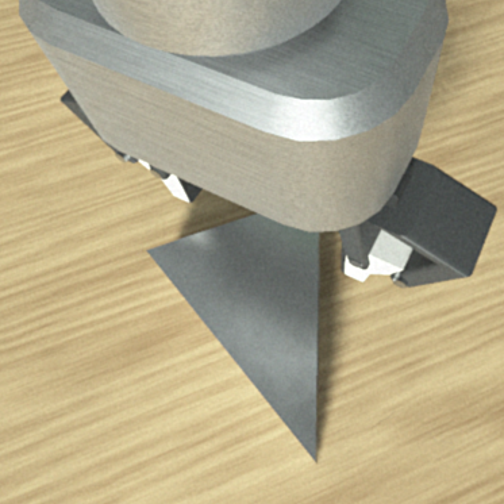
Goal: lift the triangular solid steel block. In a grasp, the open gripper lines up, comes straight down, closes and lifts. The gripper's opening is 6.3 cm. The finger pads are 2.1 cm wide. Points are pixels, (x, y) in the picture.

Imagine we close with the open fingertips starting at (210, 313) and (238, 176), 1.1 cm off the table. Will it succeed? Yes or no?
No
